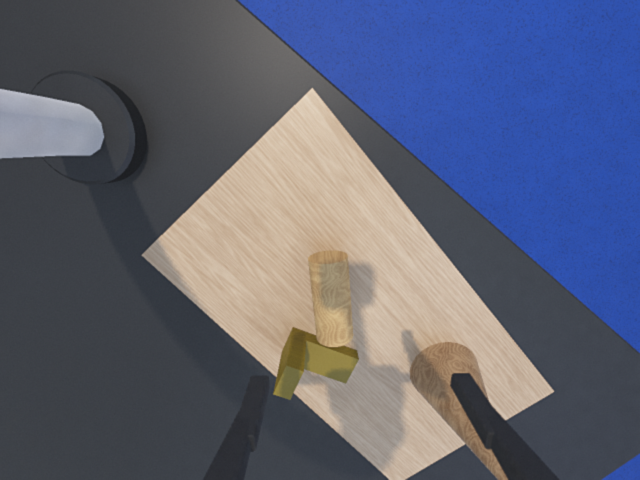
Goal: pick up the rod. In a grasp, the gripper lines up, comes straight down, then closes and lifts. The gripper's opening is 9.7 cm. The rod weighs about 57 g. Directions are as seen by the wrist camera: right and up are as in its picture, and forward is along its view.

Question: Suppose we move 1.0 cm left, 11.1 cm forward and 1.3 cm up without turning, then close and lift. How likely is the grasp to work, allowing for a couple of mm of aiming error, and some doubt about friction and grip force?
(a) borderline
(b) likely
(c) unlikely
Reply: c
